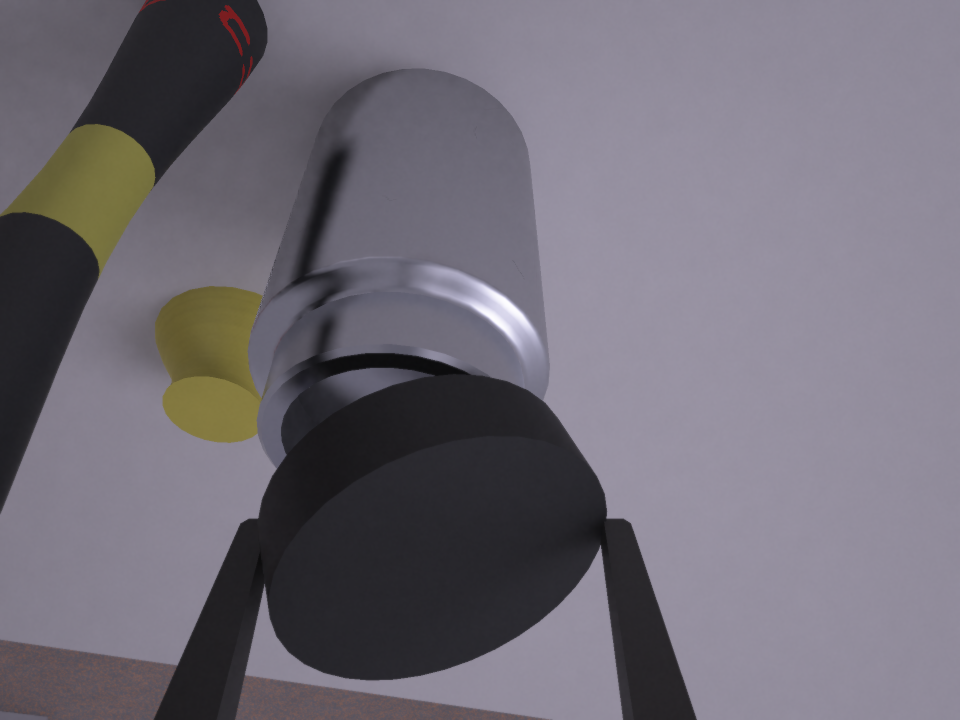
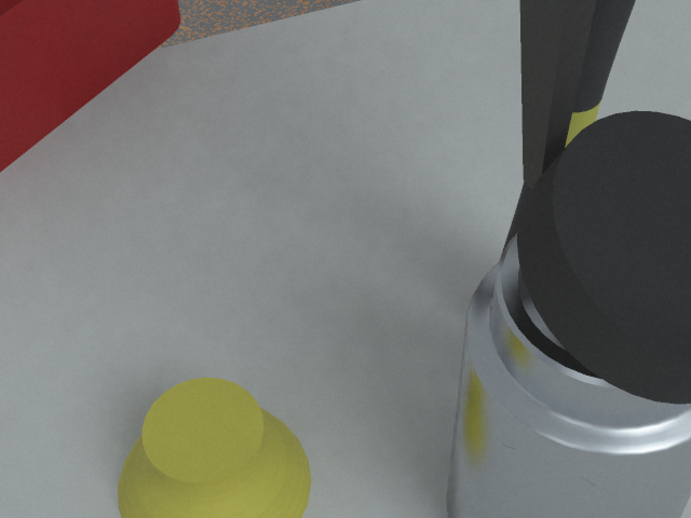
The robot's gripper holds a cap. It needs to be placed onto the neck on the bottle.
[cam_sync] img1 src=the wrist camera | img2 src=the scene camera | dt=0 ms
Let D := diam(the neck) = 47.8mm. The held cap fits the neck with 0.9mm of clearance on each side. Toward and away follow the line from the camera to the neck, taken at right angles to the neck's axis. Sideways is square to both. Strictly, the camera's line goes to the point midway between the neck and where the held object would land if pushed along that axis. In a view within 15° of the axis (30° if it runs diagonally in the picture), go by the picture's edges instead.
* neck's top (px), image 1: x=393, y=445
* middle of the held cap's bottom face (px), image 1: x=423, y=503
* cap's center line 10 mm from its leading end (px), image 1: x=440, y=548
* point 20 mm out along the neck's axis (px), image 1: x=382, y=545
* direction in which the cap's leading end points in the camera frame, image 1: [-0.34, -0.56, 0.75]
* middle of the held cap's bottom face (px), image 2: x=645, y=272
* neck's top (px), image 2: x=616, y=286
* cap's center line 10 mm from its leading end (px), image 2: x=674, y=246
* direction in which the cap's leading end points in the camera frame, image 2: [-0.30, 0.47, 0.83]
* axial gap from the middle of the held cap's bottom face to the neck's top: 11.2 mm
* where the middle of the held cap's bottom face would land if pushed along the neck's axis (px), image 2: x=634, y=307
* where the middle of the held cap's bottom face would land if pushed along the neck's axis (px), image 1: x=426, y=450
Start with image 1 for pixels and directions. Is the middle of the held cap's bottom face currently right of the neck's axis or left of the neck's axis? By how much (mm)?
6.0 mm right
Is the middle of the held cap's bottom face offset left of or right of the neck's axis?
right
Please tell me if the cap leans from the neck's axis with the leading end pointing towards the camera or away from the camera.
away
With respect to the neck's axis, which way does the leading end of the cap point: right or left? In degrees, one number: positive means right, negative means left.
-19
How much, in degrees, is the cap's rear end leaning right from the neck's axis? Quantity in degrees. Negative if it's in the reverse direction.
19
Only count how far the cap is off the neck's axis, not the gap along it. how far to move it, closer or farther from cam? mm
closer, 0.6 mm
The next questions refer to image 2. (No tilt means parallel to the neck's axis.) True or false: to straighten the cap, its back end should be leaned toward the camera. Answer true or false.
false
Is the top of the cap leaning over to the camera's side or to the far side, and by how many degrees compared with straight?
To the camera's side, 3 degrees.
